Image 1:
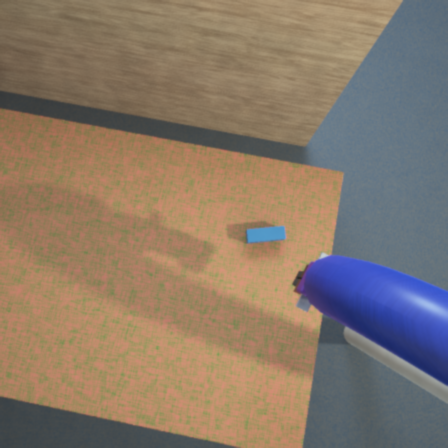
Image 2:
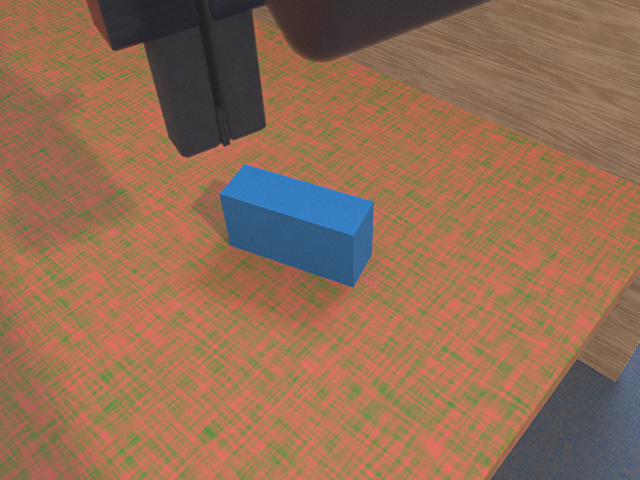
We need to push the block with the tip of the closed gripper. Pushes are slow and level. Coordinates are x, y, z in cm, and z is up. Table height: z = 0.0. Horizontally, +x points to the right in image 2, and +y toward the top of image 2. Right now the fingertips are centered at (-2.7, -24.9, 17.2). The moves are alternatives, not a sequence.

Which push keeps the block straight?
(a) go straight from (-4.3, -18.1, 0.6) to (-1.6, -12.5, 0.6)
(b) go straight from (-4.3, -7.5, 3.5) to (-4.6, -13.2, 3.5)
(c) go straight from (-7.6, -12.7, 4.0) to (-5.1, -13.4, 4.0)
(c)

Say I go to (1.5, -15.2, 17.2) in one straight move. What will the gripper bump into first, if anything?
Nothing

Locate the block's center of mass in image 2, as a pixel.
(298, 224)

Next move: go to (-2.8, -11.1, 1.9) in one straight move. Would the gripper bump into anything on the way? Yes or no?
Yes

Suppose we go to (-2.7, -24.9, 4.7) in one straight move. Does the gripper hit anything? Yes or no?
No

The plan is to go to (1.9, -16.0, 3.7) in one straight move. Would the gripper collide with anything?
Yes
